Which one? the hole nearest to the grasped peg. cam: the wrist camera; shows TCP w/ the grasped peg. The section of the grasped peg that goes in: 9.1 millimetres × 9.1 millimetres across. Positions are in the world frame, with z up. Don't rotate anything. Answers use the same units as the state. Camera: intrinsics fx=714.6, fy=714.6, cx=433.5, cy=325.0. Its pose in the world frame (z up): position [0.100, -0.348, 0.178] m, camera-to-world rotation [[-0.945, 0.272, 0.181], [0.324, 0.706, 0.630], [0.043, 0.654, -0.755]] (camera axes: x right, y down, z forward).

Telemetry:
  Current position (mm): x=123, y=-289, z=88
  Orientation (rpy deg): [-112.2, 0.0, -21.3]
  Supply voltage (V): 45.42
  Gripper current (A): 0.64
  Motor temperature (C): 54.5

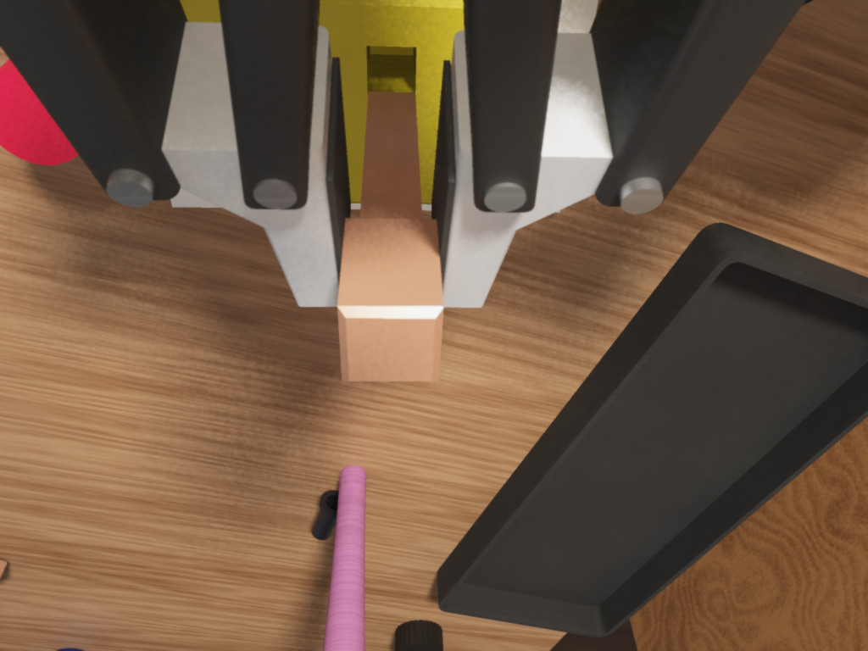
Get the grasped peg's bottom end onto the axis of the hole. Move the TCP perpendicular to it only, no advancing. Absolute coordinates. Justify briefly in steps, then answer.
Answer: Now at x=123, y=-289, z=88
Move by x=-1, y=-3, z=0
x: 123 - 1 = 122
y: -289 - 3 = -292
z: 88 + 0 = 88
Answer: x=122, y=-292, z=88
